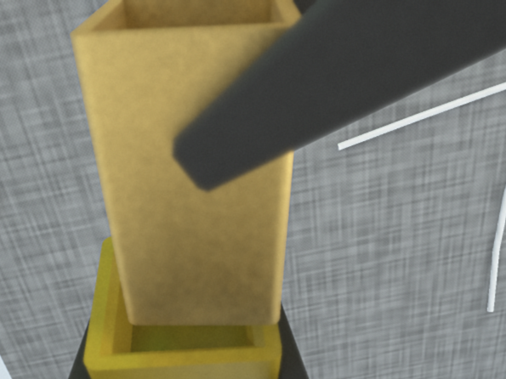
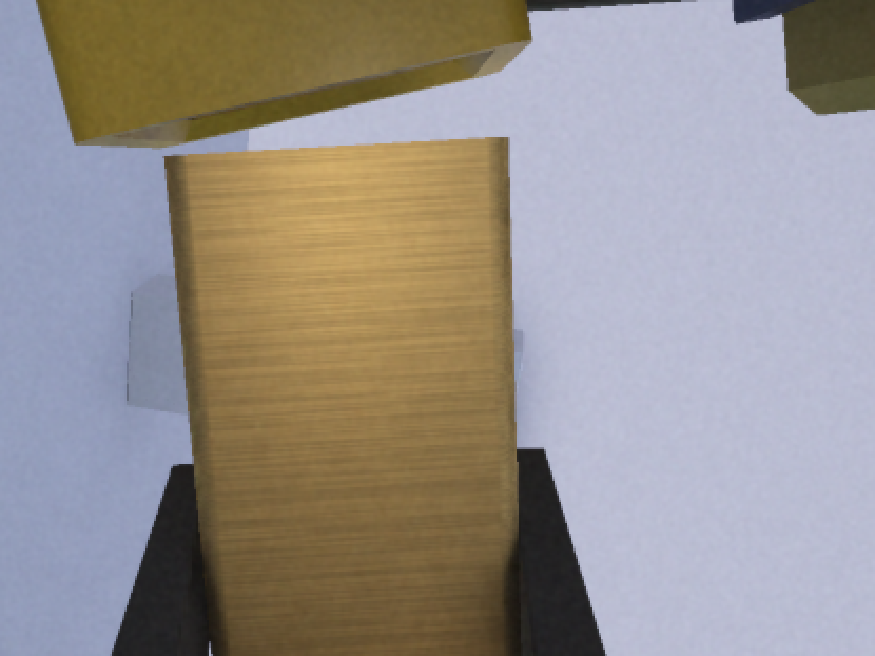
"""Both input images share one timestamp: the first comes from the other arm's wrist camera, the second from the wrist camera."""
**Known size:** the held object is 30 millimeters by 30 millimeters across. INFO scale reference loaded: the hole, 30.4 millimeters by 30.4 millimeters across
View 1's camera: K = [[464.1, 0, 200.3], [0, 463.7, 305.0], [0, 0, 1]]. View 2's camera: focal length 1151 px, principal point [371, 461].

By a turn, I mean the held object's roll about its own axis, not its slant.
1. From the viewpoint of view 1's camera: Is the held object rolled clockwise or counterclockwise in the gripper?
Clockwise

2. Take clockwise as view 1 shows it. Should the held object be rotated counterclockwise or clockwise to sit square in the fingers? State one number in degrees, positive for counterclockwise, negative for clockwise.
3.9

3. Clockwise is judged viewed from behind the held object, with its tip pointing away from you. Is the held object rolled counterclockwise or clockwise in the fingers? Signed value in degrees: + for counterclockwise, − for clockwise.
-3.9
